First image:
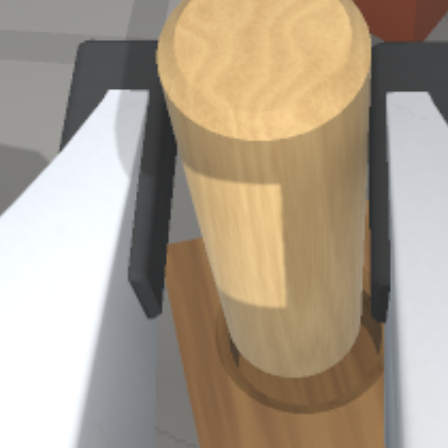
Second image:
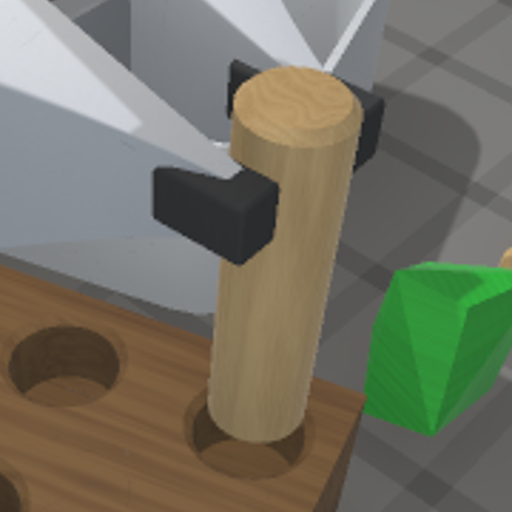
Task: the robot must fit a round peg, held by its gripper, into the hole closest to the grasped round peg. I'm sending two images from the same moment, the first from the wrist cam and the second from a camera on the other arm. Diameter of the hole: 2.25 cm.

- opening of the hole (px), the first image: (304, 328)
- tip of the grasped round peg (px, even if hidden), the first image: (294, 319)
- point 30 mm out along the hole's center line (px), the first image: (297, 243)
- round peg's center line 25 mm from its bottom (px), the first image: (286, 247)
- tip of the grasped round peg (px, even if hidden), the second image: (255, 410)
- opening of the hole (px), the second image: (249, 427)
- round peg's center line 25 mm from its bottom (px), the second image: (268, 316)
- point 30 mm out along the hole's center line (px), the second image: (264, 315)
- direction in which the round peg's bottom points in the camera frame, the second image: [-0.07, 0.58, 0.81]
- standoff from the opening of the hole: 3.7 mm
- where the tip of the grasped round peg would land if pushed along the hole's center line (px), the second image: (253, 423)
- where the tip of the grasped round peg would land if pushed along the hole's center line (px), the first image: (295, 328)
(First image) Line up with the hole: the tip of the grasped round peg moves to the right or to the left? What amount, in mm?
1.3 mm right
